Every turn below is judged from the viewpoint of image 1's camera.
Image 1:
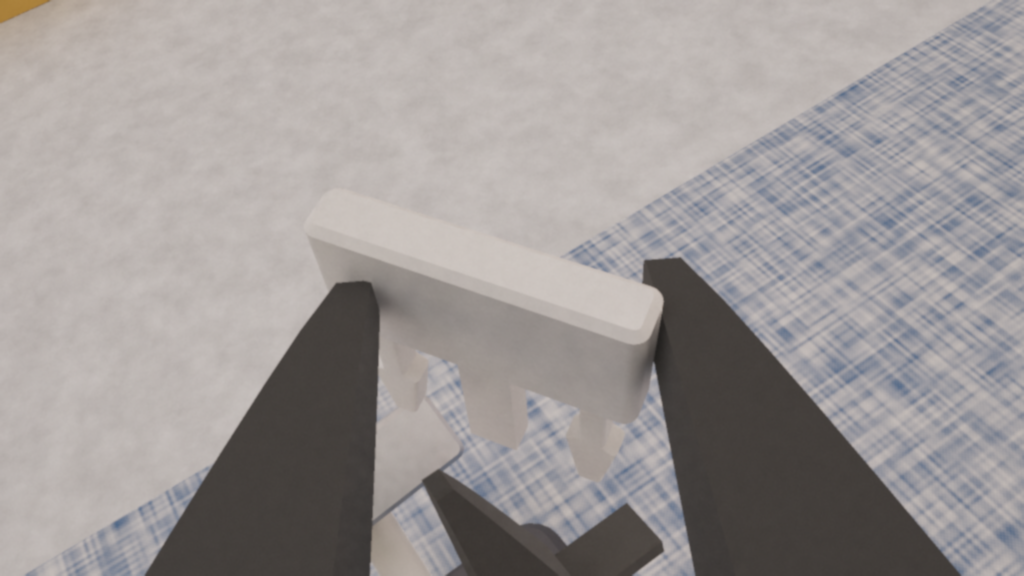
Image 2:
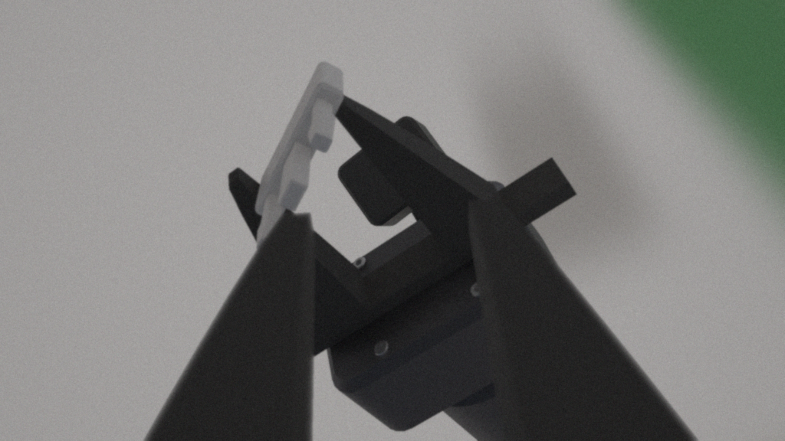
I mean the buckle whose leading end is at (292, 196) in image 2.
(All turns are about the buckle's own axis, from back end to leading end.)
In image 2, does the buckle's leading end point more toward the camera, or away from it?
toward
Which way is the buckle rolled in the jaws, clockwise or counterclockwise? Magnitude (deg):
clockwise, 26.9 deg
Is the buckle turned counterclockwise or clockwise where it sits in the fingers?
clockwise
